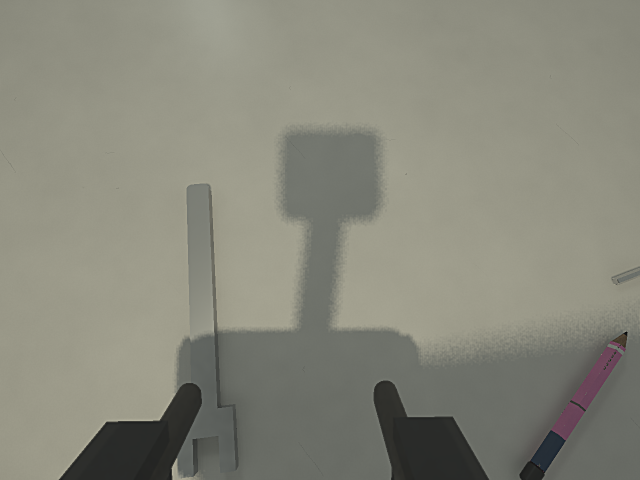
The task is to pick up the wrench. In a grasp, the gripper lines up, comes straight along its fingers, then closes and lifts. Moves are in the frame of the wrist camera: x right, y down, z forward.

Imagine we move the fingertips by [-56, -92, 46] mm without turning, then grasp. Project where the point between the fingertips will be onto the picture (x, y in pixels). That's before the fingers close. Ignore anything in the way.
[191, 189]

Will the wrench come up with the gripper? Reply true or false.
false

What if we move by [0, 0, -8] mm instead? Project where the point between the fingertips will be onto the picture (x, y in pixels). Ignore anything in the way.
[286, 402]

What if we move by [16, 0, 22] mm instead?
[325, 375]

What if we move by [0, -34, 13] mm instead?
[290, 307]

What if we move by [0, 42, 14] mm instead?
[290, 474]
